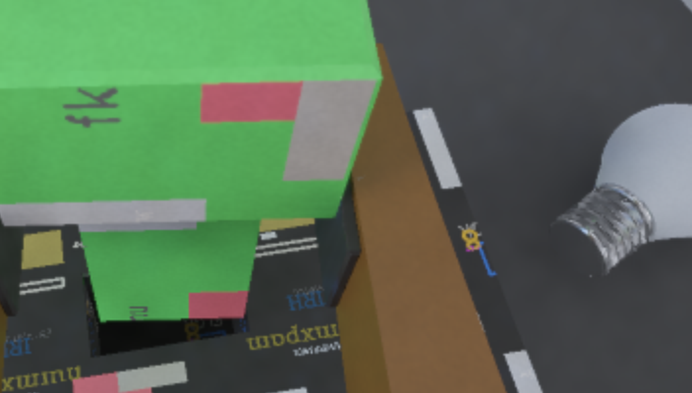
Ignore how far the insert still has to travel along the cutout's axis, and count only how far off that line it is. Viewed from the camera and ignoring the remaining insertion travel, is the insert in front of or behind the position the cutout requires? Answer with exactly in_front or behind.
behind
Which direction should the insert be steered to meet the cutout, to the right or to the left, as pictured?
It should be steered to the left.
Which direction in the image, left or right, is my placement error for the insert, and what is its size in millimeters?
Right, 1.6 mm
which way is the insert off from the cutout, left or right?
right
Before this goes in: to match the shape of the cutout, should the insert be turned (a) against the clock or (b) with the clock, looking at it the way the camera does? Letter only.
a
